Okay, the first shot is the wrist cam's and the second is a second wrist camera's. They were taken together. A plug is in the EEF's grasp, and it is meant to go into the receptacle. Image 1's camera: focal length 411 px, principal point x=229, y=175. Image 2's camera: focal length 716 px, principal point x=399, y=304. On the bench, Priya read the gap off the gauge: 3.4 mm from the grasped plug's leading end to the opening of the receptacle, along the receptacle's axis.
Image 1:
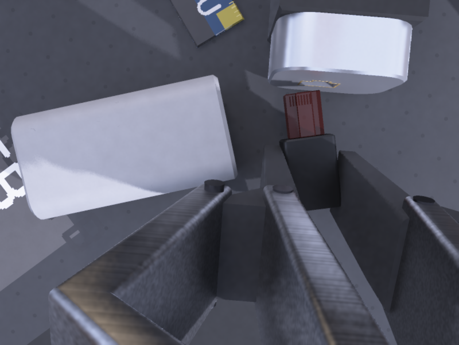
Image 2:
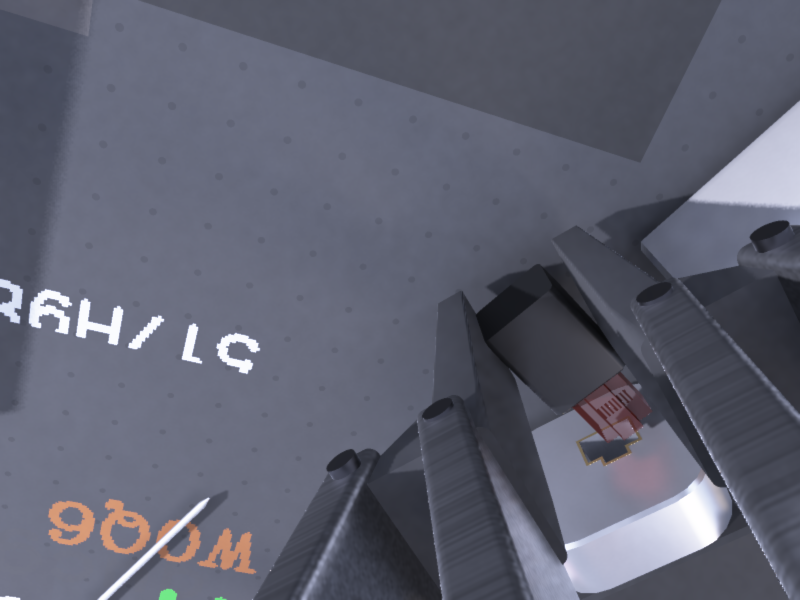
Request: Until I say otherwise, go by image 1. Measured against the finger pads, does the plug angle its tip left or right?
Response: left

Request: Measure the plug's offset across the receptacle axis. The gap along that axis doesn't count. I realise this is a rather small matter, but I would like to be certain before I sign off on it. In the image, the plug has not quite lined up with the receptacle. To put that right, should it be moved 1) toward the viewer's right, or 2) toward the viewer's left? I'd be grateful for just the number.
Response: 1

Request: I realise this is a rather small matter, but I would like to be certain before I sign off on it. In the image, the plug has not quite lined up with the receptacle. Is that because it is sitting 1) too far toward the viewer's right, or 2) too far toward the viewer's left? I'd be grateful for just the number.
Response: 2

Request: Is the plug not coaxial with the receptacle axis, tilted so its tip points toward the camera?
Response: yes

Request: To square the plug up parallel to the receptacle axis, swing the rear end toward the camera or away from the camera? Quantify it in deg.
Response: toward, 5.7°

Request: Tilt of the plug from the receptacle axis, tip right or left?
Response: left

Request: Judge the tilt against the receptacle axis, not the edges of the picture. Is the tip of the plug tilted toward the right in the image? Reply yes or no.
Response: no

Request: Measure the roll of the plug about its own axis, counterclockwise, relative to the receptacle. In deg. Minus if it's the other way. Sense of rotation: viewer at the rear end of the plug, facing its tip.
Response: 0.9
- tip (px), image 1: x=300, y=92
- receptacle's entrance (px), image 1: x=318, y=84
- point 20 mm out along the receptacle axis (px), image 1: x=312, y=143
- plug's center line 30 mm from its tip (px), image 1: x=310, y=179
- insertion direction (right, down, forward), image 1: [0.08, -1.00, -0.05]
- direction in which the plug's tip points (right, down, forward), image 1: [-0.13, -0.98, -0.11]
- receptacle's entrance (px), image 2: x=608, y=440
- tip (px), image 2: x=625, y=419
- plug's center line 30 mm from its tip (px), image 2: x=540, y=331
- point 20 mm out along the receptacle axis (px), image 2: x=571, y=378
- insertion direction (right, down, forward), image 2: [0.51, 0.73, 0.45]
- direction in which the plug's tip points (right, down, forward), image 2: [0.68, 0.64, 0.35]
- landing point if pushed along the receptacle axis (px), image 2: x=631, y=429
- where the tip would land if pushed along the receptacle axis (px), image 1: x=301, y=83
